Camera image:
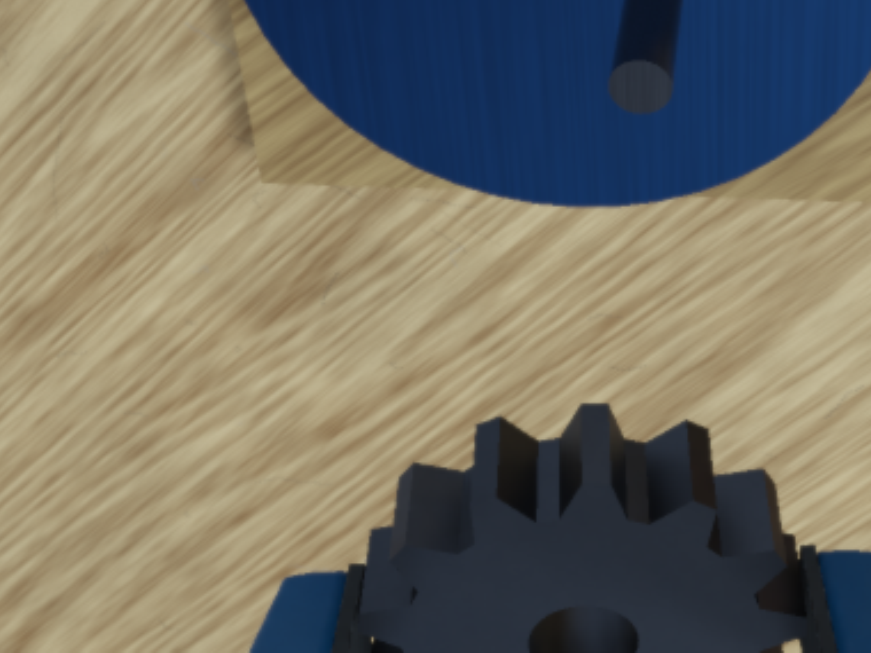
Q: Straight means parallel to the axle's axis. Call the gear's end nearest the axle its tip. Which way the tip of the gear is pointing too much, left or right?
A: It points too much to the left.

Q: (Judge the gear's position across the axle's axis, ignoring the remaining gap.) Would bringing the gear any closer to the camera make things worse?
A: Yes

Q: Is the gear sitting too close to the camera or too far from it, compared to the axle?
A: Too close

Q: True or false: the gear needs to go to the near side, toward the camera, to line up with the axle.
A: False

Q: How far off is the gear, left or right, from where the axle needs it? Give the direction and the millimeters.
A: 1 mm right

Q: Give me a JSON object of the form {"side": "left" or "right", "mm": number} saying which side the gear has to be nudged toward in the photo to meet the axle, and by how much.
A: {"side": "left", "mm": 1}

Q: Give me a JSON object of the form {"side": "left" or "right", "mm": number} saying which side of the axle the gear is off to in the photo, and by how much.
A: {"side": "right", "mm": 1}
